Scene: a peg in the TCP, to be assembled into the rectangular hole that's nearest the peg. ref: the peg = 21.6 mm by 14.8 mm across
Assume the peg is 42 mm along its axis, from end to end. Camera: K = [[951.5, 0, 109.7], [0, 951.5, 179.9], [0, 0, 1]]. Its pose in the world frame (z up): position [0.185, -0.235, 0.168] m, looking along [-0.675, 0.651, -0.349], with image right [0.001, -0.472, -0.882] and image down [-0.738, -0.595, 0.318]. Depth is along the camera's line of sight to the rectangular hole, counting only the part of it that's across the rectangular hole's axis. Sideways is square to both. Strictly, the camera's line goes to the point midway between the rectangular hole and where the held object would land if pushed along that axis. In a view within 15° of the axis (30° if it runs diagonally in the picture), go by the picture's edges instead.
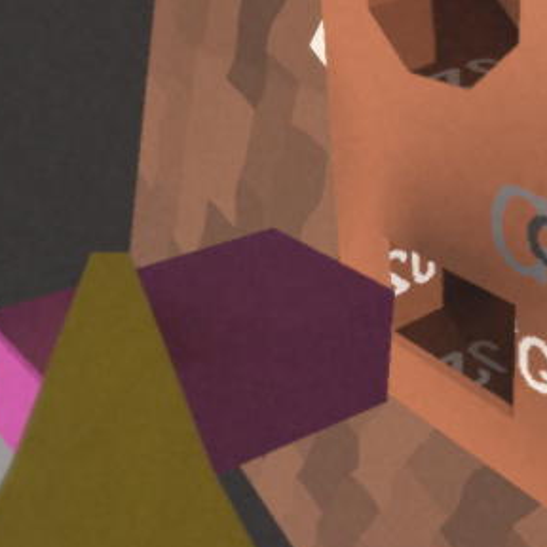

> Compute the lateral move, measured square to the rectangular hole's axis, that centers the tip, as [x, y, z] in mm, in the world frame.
[-7.1, -4.6, 0.0]

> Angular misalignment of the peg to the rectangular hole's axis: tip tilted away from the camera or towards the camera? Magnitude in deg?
away, 8 deg

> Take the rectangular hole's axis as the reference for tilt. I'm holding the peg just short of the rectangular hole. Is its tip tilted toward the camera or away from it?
Away from the camera.

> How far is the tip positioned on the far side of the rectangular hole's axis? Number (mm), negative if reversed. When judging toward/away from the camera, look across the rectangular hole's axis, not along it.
-4.0

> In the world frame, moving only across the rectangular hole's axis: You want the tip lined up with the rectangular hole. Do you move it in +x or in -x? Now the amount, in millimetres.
-x, 7.1 mm

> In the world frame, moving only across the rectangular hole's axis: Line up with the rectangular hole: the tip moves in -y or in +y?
-y

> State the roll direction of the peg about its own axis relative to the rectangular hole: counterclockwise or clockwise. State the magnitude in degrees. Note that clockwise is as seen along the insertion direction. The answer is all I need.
0 deg

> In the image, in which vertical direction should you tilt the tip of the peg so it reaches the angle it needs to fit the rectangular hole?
Up
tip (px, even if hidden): [330, 309]
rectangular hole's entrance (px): [442, 322]
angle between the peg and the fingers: 60 deg
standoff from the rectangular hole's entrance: 16.5 mm
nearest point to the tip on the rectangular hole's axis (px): [344, 370]
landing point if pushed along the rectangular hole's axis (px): [430, 263]
